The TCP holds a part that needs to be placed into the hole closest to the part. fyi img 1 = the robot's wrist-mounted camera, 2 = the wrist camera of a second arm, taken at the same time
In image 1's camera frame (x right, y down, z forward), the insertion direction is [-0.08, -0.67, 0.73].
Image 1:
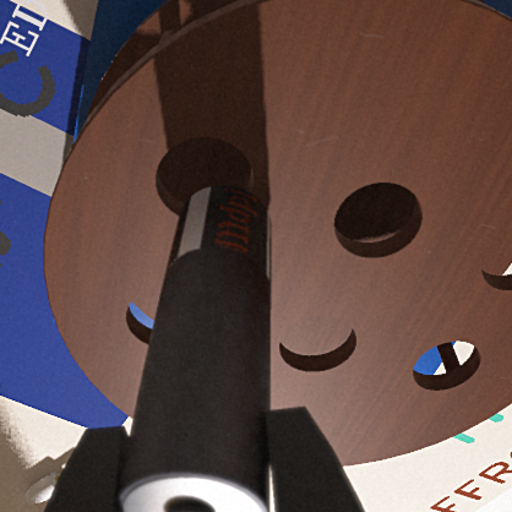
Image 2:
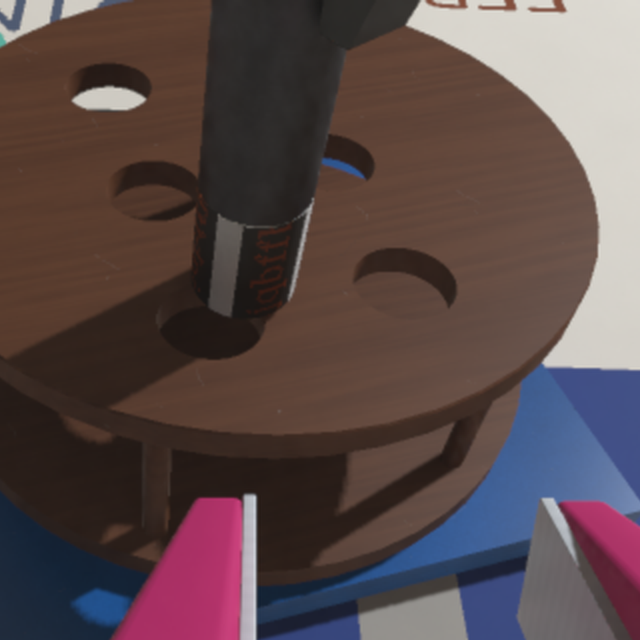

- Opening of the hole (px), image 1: x=204, y=181
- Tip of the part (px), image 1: x=224, y=225
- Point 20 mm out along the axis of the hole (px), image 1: x=202, y=241
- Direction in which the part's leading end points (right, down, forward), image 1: [0.00, -0.64, 0.76]
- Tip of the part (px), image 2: x=242, y=280
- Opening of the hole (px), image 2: x=211, y=319
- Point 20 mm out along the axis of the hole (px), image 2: x=219, y=225
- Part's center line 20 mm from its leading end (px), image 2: x=255, y=191
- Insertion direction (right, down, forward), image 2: [-0.02, 0.57, 0.82]
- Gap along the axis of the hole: 2 mm
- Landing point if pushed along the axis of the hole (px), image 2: x=241, y=288
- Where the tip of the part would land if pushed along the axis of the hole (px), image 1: x=224, y=219

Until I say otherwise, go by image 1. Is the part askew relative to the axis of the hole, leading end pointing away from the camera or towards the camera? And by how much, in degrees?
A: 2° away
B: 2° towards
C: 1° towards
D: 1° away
A

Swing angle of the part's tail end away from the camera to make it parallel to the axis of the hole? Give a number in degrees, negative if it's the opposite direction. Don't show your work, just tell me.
2

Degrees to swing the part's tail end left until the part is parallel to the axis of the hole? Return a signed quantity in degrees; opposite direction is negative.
-5

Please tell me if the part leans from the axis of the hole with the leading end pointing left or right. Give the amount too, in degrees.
5° right

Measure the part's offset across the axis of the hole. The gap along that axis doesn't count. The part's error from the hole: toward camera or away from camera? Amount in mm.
Away from camera, 9 mm.

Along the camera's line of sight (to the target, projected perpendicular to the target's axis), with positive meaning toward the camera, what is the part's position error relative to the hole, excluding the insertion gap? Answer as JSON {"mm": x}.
{"mm": -9}

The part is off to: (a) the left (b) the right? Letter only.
b

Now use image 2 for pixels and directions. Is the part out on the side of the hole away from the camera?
Yes

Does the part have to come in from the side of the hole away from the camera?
Yes
